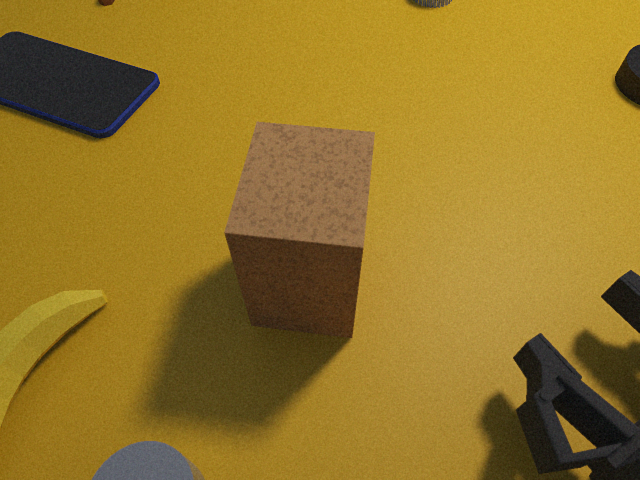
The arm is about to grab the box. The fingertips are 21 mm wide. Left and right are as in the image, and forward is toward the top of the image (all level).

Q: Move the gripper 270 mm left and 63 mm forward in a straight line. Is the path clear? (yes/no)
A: no
